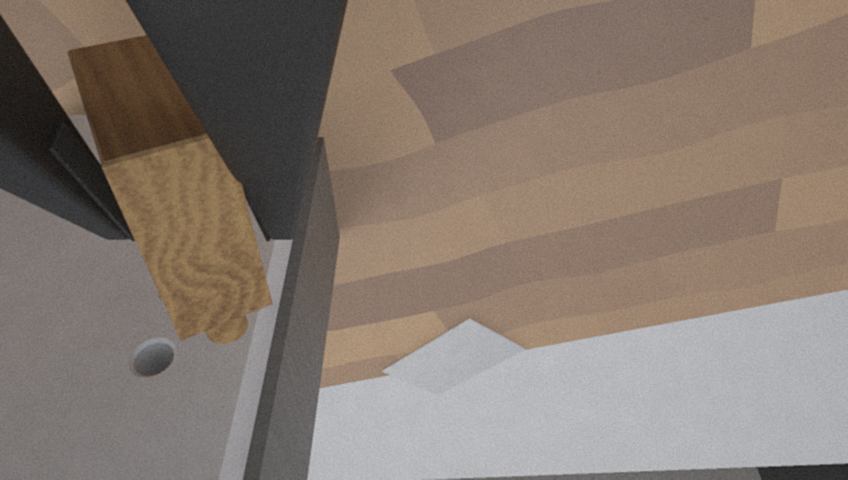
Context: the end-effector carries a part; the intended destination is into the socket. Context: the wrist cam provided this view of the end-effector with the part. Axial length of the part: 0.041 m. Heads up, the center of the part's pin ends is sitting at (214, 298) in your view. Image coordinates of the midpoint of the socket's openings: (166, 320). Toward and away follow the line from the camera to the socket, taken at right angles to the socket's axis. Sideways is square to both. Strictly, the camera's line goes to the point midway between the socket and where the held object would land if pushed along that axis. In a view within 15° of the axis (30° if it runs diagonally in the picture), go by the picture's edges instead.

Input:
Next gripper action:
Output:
Tilt the part's tail end 3.3° left and 4.6° towards the camera, pivoting on its tip. Turn it 30.6° clockwise, as seen from its tail end. Move the part 0.0090 m left and 0.0099 m away from the camera. Then push it straight in.
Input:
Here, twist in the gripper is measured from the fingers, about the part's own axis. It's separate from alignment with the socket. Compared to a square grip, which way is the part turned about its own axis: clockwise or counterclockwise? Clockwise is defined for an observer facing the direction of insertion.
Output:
counterclockwise
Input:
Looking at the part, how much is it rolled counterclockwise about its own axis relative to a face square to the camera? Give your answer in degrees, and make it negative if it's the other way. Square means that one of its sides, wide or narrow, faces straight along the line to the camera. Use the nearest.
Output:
+2.2
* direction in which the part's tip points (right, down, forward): [0.00, 0.74, 0.67]
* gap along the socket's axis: 0.0110 m
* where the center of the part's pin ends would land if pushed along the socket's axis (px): (230, 332)
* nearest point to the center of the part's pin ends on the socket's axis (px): (146, 285)
